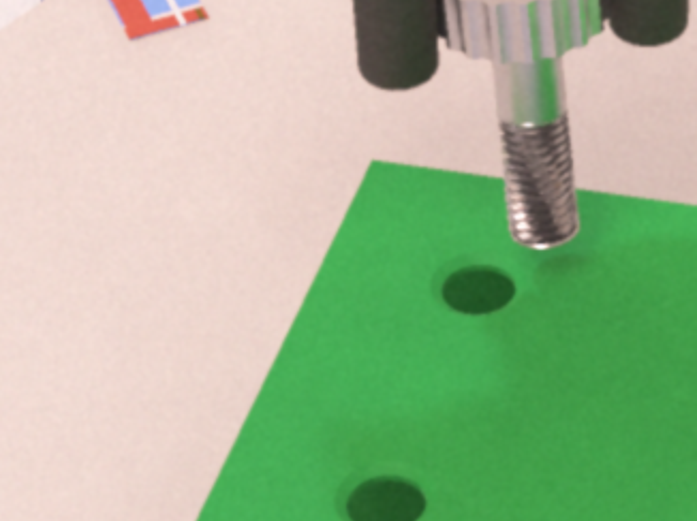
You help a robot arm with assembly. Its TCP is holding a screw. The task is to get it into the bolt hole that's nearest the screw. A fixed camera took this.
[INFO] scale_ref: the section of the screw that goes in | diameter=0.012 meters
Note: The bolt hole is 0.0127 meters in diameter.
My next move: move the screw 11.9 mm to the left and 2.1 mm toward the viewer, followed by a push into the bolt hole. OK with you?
No. Swing the screw's top 7.0° toward the viewer, pivoting on its tip. Then make that move, and push it straight in.

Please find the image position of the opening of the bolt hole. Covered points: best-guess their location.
(478,283)

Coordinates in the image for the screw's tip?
(544,231)

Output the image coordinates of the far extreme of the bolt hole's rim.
(476,258)

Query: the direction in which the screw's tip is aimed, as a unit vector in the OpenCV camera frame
[0.06, 0.85, 0.52]

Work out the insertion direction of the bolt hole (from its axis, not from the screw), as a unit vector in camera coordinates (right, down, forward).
[0.03, 0.78, 0.62]

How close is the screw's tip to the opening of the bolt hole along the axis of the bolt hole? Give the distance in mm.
8.7 mm

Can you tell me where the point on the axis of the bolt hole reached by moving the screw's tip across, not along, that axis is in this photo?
(475,245)

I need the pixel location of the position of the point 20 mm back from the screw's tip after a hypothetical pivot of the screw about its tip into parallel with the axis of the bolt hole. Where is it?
(538,140)

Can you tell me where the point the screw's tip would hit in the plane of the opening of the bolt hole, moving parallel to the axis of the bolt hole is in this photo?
(547,269)
